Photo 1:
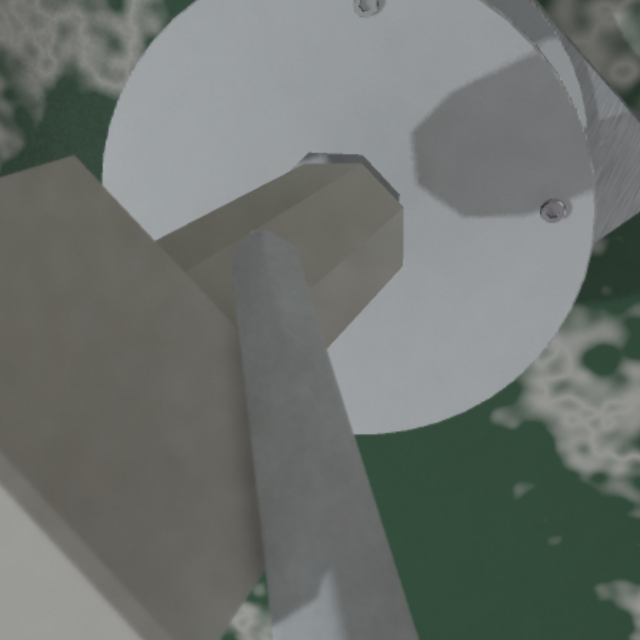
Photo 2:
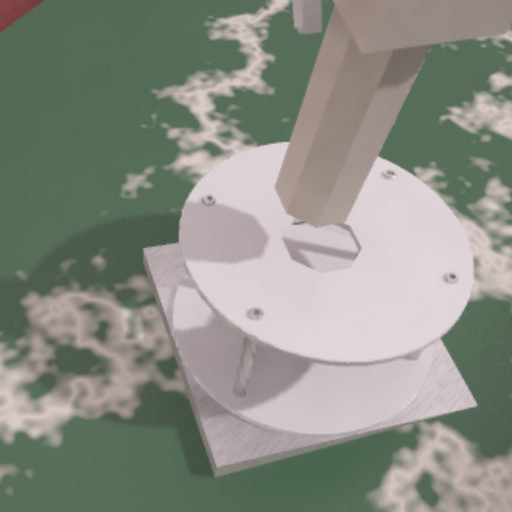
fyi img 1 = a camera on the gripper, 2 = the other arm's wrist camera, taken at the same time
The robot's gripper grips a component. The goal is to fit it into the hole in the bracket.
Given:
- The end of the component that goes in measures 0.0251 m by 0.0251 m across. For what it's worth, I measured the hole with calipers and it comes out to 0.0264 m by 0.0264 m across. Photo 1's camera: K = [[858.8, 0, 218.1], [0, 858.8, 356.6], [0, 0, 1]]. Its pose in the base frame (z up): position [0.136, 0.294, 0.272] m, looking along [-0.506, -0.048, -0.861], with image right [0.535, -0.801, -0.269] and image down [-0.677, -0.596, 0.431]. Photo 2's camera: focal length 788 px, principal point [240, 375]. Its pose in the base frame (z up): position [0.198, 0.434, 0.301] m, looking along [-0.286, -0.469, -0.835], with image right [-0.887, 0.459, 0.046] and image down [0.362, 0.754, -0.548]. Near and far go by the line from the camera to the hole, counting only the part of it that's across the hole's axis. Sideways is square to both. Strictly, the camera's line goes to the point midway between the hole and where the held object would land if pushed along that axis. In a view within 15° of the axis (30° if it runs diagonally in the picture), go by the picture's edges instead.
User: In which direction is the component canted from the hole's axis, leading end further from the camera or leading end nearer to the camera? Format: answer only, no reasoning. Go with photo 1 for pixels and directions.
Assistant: Further
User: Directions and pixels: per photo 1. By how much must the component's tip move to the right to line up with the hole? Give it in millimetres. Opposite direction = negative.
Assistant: -1.8
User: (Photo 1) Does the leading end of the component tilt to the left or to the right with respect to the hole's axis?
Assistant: Right
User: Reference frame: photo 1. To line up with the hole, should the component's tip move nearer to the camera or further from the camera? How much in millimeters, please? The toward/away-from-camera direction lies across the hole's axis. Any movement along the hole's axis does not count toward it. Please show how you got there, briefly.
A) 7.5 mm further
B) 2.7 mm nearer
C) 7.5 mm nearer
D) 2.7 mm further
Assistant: Photo 1: leading end at [334, 233], hole at [334, 216]
Photo 2: leading end at [315, 193], hole at [321, 242]
Let g be the gap along the axis, d the offset away from photo 1's camera, and s the offset to the right in photo 1
s ≈ 1.8 mm
In photo 1 it looks 2.6 mm out along the axis: 0.39 g + 0.92 d - 0.01 s = 2.6
In photo 2 it looks 14.4 mm out along the axis: 0.72 g + 0.53 d + 0.45 s = 14.4
Solving: g = 24.4 mm, d = -7.5 mm
So: A
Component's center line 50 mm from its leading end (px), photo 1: [213, 327]
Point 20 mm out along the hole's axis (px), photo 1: [312, 251]
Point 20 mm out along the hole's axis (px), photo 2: [333, 199]
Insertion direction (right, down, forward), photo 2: [-0.12, 0.56, 0.82]
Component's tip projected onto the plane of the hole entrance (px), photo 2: [302, 246]
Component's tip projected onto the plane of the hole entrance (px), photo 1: [359, 191]
